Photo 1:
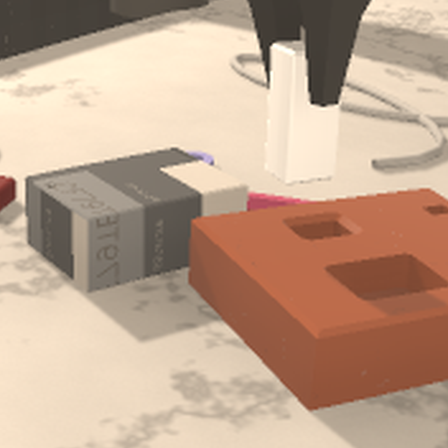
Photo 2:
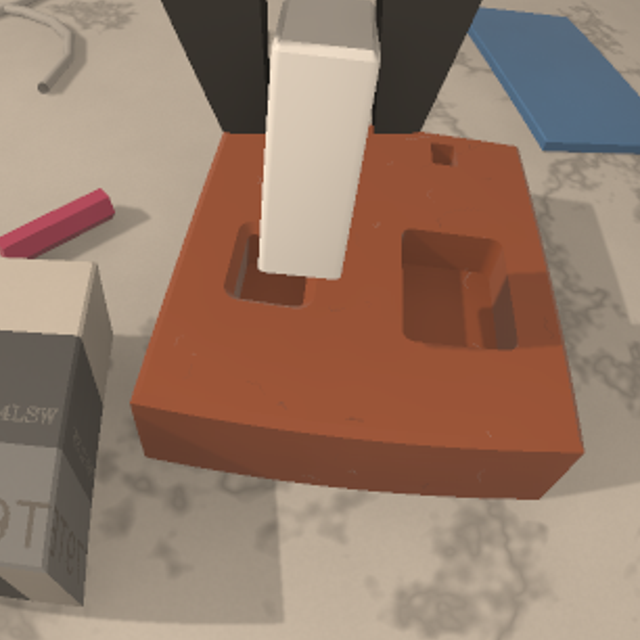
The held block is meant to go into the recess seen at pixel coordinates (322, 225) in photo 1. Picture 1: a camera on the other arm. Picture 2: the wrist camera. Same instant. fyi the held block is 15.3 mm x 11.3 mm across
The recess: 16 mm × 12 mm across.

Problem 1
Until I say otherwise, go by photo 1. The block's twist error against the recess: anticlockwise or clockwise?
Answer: The twist error is anticlockwise.

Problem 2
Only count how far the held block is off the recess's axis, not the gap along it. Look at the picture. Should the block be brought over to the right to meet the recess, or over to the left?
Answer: right

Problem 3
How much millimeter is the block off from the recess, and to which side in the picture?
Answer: 7.3 mm to the left

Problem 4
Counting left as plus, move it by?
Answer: -7.3 mm

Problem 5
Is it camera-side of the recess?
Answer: Yes.

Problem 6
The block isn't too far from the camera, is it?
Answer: No, it isn't.
